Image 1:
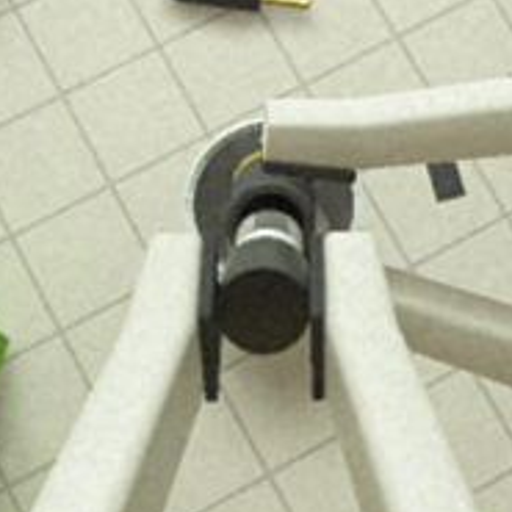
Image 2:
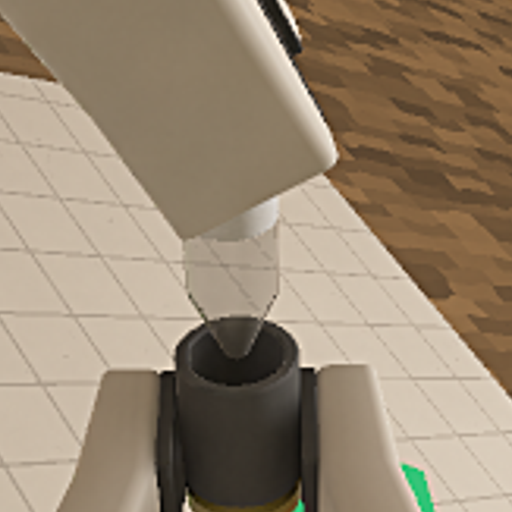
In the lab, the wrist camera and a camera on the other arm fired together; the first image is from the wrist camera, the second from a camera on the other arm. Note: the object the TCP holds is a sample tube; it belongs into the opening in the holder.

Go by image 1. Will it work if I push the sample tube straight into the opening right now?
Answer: Yes. It's lined up and straight, so slide it straight in.
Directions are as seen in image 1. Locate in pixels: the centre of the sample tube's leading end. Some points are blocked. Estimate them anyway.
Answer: [270, 225]
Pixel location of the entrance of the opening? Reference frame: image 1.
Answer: [270, 225]
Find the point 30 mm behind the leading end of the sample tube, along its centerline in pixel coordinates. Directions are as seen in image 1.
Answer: [265, 289]
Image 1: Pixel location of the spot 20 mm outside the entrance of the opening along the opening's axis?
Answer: [267, 265]
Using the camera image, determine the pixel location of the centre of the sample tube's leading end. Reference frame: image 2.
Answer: [236, 351]
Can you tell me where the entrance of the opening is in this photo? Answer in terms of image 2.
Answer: [236, 352]
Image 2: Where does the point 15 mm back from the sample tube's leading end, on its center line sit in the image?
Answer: [230, 243]
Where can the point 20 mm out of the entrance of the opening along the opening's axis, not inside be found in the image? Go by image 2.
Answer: [228, 205]
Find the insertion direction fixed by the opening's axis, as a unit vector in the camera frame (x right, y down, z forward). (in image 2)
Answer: [0.02, 0.73, 0.68]
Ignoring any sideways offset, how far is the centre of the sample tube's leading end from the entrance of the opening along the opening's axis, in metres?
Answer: 0.0002 m
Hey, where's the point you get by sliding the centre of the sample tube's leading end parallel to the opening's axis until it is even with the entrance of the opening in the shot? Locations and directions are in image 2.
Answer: [236, 352]
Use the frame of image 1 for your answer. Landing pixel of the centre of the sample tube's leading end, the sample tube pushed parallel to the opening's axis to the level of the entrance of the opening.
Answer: [270, 225]
